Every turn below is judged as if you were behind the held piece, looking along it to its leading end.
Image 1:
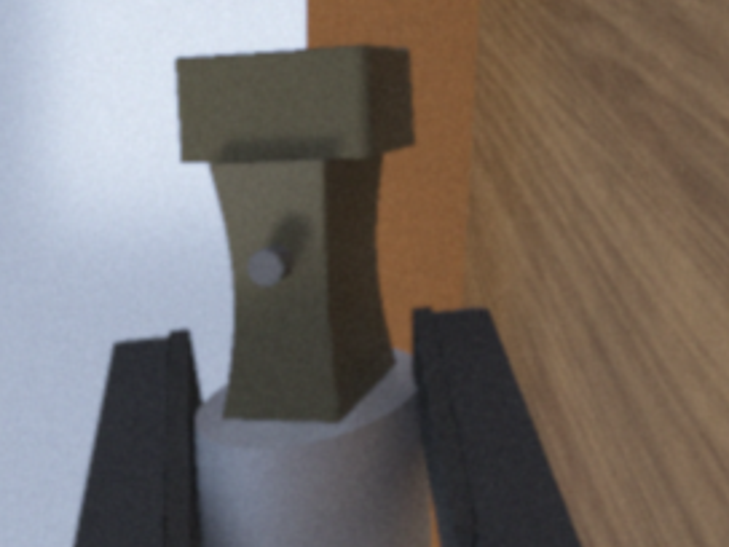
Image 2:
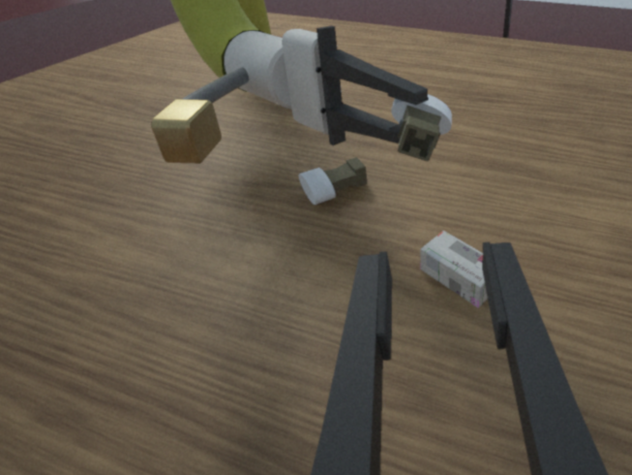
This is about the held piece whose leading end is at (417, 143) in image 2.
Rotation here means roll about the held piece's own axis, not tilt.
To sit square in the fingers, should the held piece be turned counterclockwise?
no
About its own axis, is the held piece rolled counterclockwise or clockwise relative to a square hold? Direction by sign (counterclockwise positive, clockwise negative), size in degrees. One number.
18.7
